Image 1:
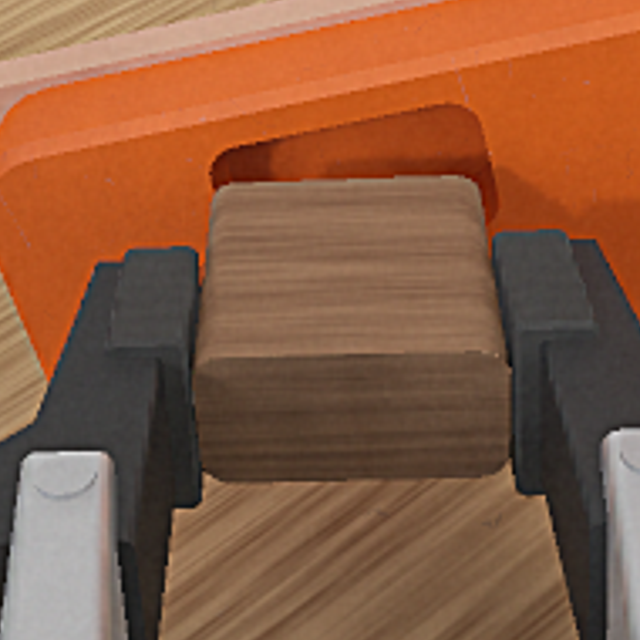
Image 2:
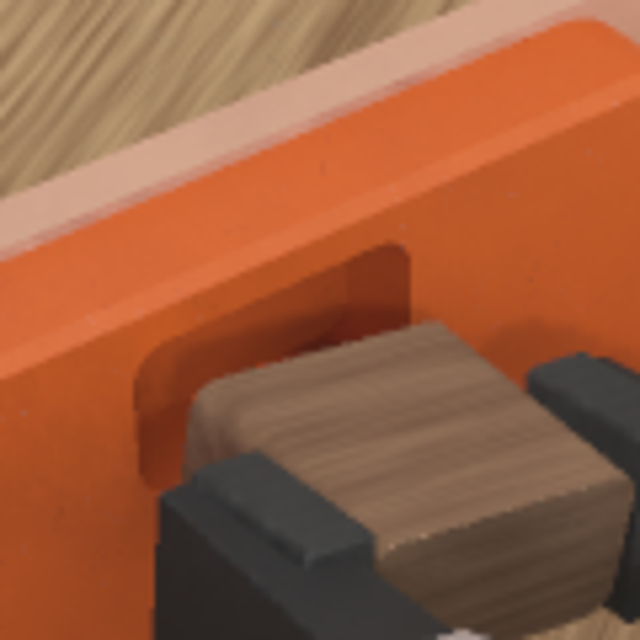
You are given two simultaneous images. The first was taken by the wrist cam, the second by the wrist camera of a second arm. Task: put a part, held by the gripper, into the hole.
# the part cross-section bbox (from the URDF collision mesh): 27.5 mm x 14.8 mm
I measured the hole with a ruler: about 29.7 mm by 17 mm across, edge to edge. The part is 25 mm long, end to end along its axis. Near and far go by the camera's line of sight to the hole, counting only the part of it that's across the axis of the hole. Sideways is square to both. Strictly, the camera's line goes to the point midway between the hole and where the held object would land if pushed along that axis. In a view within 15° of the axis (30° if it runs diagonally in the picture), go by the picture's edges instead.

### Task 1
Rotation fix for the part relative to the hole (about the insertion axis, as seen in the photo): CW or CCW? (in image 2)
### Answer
CCW
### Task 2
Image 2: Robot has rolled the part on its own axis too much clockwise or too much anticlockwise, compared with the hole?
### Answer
clockwise
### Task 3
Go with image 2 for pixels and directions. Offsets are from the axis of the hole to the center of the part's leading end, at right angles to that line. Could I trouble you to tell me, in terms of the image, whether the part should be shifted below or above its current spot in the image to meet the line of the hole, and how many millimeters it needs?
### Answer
Above, 1 mm
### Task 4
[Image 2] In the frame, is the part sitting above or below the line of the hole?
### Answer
Below
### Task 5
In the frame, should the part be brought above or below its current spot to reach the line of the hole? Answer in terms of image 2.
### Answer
Above
